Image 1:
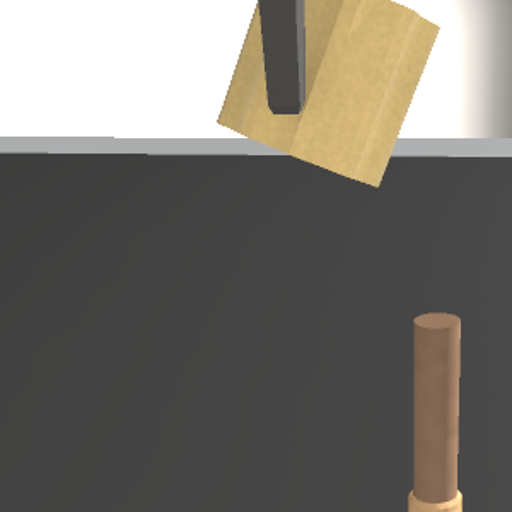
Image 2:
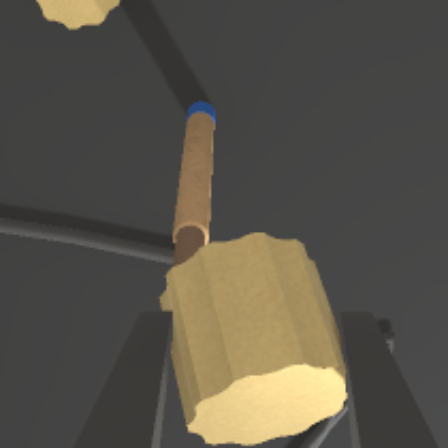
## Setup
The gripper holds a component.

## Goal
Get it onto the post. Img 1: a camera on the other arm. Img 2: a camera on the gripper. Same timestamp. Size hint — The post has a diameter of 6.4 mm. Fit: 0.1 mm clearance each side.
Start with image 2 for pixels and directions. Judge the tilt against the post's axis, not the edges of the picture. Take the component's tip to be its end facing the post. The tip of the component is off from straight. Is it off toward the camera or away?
toward
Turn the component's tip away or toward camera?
away
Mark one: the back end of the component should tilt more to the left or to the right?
left
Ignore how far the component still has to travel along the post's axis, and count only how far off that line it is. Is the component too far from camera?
No
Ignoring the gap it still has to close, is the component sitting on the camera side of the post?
Yes
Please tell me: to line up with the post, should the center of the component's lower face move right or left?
Left
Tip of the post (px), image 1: [437, 320]
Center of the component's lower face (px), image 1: [298, 154]
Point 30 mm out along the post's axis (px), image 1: [439, 90]
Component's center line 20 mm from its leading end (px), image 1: [351, 8]
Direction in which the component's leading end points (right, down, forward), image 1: [-0.35, 0.88, 0.31]
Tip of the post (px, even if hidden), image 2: [184, 311]
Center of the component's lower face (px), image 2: [237, 283]
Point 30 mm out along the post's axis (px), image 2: [176, 421]
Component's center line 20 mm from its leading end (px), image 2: [269, 397]
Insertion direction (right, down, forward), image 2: [-0.03, -0.51, 0.86]
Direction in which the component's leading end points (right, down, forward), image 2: [-0.24, -0.78, 0.59]
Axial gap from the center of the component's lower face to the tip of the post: 0.0205 m
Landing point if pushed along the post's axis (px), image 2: [236, 217]
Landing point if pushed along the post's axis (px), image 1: [305, 296]
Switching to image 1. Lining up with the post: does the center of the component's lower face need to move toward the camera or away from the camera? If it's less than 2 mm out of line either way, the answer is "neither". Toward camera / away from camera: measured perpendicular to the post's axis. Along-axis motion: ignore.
Toward
